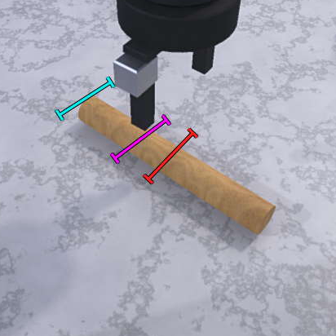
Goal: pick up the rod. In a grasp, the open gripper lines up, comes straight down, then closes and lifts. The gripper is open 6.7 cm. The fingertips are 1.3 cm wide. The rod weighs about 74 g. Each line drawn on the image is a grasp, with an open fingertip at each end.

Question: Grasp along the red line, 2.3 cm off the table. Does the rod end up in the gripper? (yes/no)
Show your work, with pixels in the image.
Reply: Open fingertips: (148, 179) and (192, 132)
Way in: clear.
The fingers overlap it by 0.5 cm from their tips.
They meet a corner or a slope.
That's too steep for friction to hold.
Answer: no
